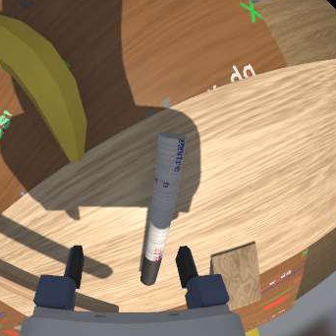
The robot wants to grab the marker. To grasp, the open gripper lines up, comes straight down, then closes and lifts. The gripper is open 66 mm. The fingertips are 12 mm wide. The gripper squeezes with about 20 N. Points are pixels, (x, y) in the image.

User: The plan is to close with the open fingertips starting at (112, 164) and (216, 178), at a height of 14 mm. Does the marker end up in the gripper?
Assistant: No
